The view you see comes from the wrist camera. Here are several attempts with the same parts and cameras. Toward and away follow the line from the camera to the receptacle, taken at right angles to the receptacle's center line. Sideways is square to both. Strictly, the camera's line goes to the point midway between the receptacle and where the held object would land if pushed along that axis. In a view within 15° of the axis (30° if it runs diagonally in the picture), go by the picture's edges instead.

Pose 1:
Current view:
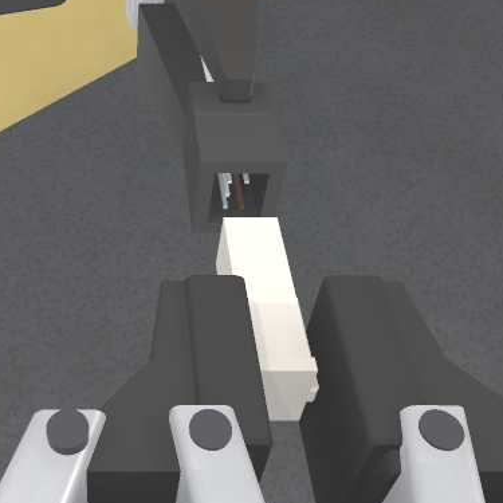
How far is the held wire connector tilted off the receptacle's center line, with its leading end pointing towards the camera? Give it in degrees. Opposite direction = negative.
0
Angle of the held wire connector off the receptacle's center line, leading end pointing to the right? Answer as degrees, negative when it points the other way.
0
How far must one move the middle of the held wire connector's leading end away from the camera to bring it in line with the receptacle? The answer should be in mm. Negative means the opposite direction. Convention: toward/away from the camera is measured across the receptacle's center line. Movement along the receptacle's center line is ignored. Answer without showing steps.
0
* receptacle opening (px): (237, 198)
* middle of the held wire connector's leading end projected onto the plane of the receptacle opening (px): (237, 198)

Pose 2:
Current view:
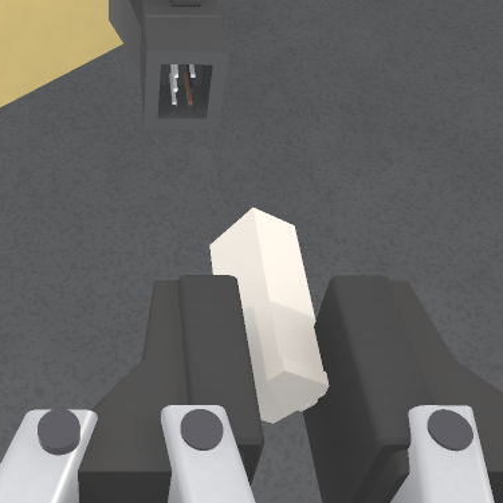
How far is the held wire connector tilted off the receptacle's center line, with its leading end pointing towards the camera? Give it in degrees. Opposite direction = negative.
5
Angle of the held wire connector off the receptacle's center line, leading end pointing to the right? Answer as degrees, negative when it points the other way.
1
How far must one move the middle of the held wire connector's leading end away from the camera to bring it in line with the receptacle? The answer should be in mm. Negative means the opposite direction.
-10
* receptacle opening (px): (184, 92)
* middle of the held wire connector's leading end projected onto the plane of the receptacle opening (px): (229, 129)

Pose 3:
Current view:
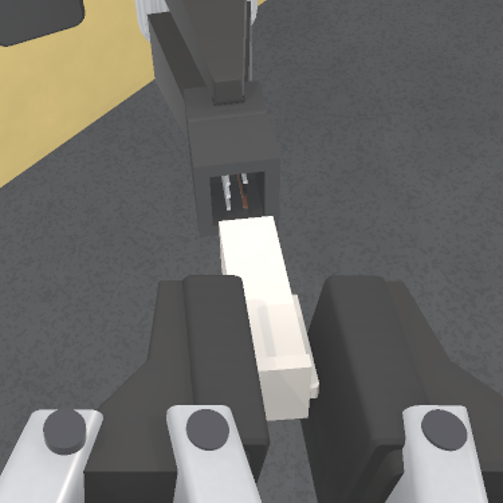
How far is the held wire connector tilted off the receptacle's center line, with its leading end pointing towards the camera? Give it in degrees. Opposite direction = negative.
0
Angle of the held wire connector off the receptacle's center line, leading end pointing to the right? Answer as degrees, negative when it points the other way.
0
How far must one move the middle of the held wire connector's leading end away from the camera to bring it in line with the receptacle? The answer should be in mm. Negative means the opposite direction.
0
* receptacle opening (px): (238, 199)
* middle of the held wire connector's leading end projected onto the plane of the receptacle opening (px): (238, 199)

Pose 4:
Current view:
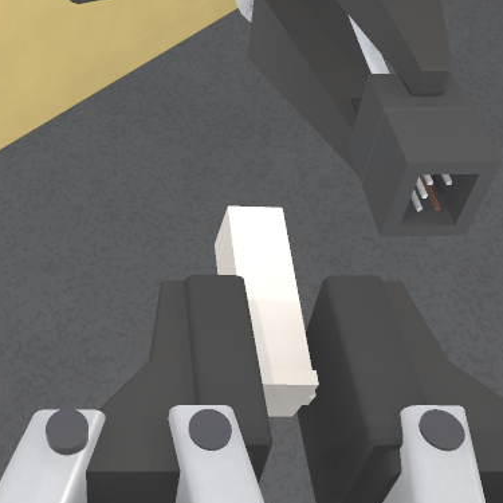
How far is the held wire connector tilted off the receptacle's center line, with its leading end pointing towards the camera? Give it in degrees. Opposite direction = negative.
9
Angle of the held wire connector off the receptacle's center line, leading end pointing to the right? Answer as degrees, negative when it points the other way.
3
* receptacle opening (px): (438, 201)
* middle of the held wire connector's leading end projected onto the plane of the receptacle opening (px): (244, 211)

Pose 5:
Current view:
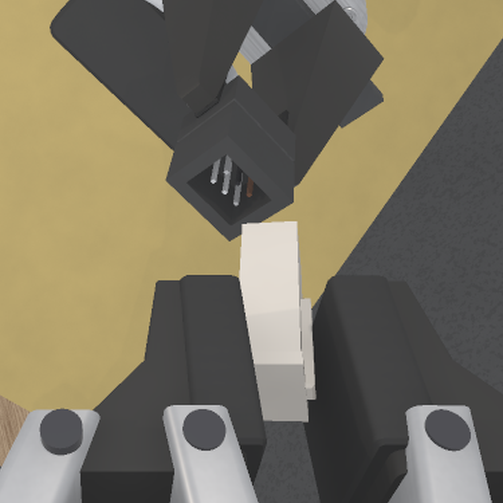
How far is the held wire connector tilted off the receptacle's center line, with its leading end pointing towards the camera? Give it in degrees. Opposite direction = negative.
4
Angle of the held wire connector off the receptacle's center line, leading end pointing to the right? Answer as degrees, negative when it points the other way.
-2
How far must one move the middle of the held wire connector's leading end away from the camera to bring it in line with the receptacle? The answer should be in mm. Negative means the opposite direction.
-4
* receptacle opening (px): (228, 191)
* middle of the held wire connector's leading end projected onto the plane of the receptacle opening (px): (274, 214)

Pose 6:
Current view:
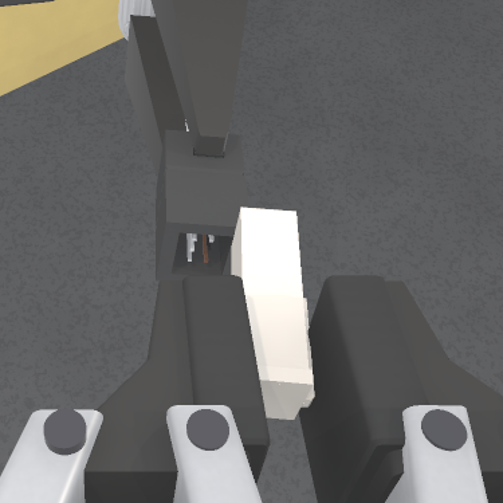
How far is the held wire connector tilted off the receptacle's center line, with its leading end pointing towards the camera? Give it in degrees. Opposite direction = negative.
4
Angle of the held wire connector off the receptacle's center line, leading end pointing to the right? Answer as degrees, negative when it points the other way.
4
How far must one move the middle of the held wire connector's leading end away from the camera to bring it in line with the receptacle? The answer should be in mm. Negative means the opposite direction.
10
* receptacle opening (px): (201, 255)
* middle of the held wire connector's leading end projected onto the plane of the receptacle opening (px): (260, 212)
